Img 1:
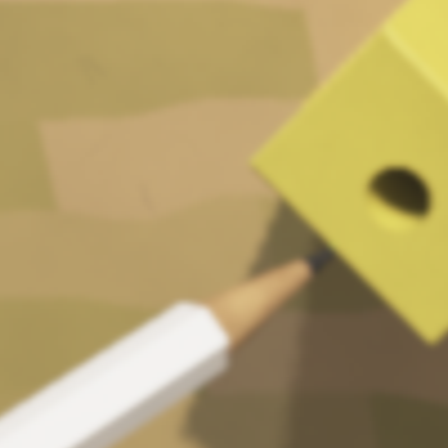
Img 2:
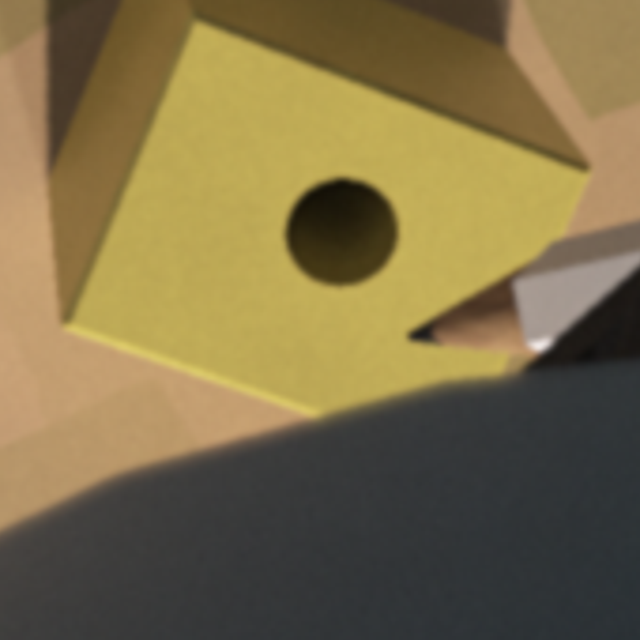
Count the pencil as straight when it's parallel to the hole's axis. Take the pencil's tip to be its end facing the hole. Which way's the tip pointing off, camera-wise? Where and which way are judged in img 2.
Away from the camera.
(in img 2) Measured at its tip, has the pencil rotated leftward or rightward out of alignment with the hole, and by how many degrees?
Leftward, 30.1°
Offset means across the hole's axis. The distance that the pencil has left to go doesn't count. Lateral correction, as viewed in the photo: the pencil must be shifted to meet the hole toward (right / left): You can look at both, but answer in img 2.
Left
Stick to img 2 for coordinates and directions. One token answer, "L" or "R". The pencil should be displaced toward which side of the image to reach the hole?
L
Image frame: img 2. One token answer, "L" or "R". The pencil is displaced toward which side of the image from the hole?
R
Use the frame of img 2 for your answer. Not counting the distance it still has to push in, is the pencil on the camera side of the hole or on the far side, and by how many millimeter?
On the far side, 2.0 mm.
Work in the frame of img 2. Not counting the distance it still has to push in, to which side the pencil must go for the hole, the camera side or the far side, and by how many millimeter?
To the camera side, 2.0 mm.
